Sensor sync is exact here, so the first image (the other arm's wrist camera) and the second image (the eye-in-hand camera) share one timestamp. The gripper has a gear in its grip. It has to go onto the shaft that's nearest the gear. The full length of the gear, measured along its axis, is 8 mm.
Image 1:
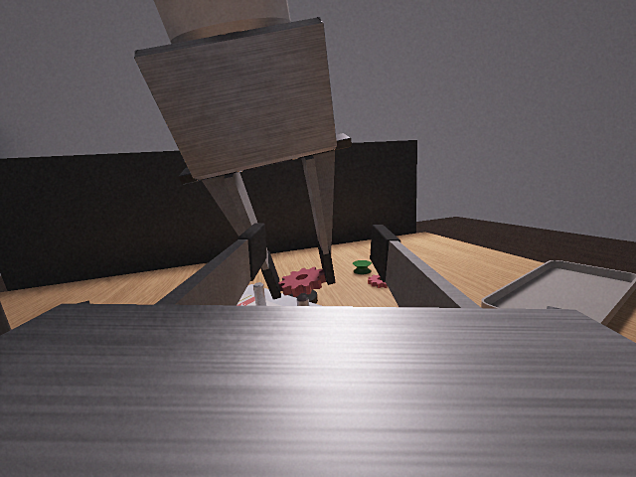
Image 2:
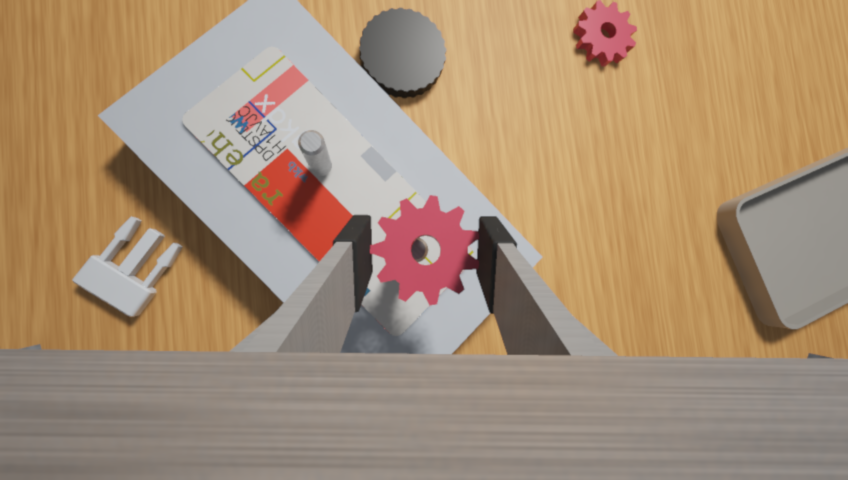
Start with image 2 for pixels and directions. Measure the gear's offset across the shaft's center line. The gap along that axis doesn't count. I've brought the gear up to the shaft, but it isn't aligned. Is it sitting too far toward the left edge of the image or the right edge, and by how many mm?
The right edge, 2.5 mm
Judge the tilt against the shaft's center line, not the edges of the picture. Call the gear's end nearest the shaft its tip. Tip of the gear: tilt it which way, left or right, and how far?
8.2° to the left
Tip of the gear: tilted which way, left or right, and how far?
8.2° to the right
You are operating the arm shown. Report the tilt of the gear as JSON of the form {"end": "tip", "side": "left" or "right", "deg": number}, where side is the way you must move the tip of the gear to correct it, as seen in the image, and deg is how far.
{"end": "tip", "side": "left", "deg": 8.2}
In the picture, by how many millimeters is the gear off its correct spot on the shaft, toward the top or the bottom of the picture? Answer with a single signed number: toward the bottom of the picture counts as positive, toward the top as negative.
+1.3 mm
